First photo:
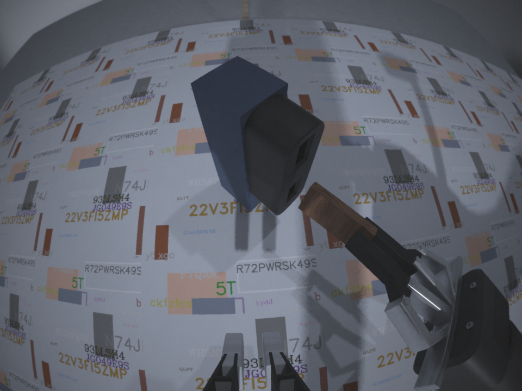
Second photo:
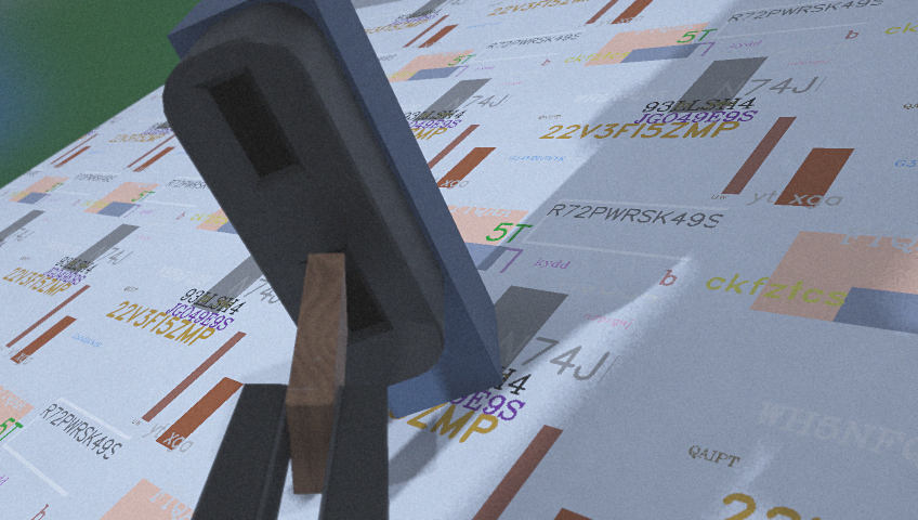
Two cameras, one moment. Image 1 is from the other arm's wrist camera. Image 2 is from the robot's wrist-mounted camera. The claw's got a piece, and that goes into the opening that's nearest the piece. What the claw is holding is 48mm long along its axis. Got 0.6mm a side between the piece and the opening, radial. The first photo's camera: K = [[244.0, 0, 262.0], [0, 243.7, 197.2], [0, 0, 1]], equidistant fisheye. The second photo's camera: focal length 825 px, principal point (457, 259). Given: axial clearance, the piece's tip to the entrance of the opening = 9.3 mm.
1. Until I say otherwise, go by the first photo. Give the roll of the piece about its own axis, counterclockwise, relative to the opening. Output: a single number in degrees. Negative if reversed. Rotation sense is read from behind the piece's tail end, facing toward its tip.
-24
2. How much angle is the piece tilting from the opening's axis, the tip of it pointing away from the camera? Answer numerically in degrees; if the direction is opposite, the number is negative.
-1
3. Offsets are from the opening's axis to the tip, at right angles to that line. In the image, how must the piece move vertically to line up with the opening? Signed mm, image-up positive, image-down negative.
-3.5 mm
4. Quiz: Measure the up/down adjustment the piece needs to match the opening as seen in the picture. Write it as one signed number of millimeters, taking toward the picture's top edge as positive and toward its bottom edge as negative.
-3.5 mm
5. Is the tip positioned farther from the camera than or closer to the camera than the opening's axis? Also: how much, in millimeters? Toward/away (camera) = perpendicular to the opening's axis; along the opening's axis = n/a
6.9 mm closer
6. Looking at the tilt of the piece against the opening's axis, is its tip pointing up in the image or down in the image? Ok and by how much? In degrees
3° down
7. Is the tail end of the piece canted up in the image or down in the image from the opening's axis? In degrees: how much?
3° up
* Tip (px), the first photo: (306, 194)
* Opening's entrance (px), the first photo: (293, 191)
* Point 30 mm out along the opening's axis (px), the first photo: (328, 220)
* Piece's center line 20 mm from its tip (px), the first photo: (331, 214)
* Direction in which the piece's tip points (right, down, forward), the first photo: [-0.76, -0.59, 0.26]
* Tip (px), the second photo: (328, 293)
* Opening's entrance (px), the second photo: (347, 297)
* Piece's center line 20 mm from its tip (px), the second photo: (322, 348)
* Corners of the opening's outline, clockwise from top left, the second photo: (309, 267), (343, 254), (383, 326), (351, 337)
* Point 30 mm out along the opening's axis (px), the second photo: (333, 382)
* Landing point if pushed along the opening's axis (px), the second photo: (333, 270)
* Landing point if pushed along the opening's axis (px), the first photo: (295, 185)
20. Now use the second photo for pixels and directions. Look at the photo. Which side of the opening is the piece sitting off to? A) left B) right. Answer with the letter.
A
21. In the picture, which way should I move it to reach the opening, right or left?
right
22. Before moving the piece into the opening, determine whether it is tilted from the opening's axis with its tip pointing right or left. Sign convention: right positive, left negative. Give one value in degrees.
-3
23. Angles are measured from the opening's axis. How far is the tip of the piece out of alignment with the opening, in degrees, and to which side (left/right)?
3 degrees, left
